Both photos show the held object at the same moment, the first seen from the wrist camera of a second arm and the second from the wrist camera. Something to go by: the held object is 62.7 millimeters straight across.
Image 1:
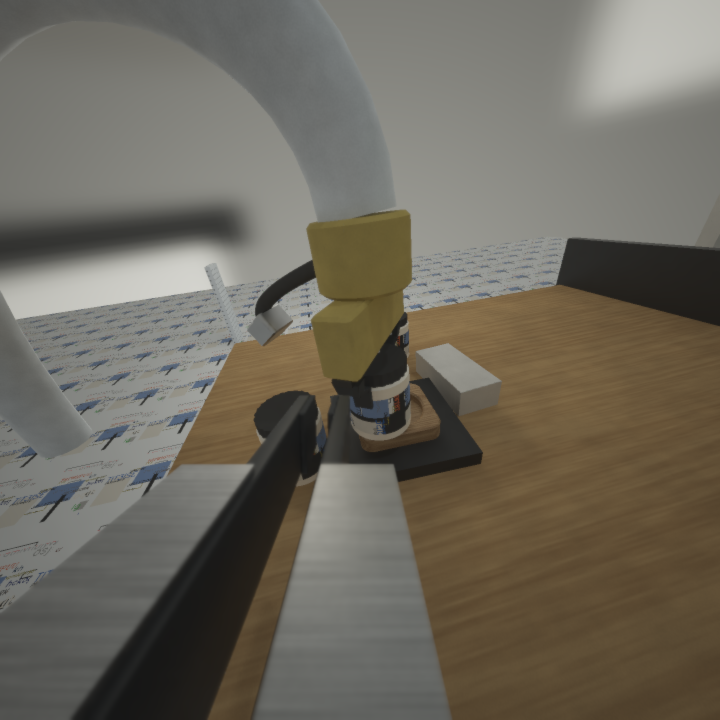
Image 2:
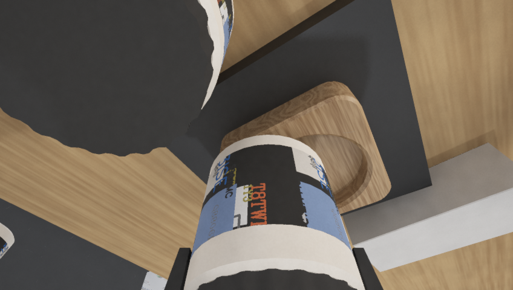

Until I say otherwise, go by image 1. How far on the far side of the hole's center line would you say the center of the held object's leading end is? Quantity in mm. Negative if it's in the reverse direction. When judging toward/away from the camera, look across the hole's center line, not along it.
-24
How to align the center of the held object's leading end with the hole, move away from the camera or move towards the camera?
Away
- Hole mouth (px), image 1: (394, 406)
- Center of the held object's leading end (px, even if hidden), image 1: (380, 419)
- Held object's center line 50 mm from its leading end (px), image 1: (376, 380)
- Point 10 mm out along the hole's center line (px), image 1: (393, 399)
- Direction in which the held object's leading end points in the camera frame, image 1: [0.13, 0.86, 0.50]
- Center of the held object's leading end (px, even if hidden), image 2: (266, 179)
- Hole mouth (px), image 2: (313, 180)
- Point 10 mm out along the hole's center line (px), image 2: (316, 193)
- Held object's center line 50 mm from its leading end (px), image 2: (271, 271)
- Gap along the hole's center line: 5 mm
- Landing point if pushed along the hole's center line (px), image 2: (266, 173)
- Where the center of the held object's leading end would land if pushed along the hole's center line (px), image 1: (381, 422)
